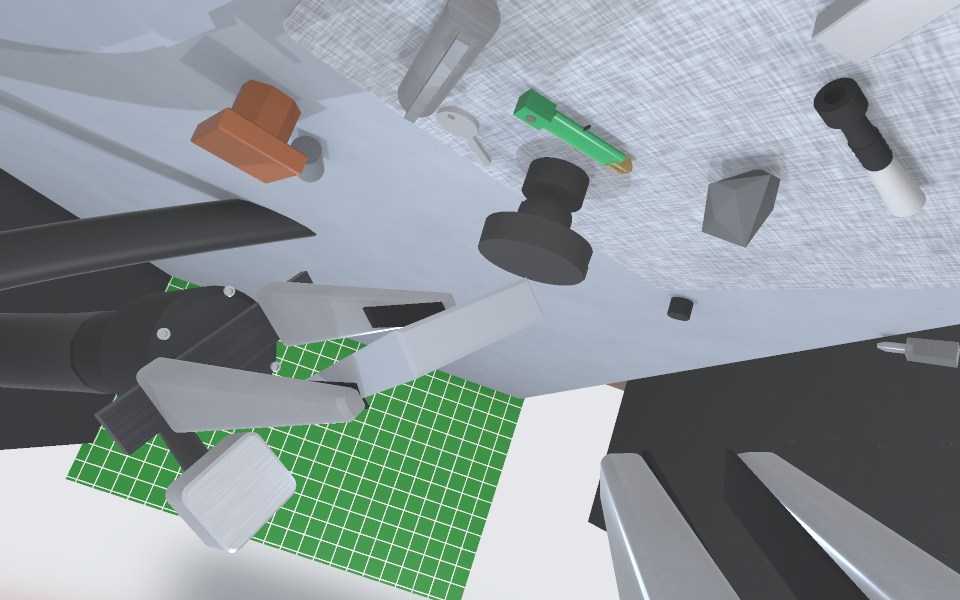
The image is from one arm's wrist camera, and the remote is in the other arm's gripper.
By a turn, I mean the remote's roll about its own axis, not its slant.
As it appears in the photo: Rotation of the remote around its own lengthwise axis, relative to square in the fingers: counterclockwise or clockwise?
Clockwise
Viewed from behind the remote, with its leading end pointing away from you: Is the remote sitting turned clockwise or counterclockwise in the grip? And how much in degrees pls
18° counterclockwise
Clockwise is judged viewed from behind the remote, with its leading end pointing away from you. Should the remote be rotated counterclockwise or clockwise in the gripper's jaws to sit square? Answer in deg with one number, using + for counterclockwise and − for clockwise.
-18
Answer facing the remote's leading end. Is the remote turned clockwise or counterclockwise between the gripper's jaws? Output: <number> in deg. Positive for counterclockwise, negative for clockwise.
-18
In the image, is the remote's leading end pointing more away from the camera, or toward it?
Toward
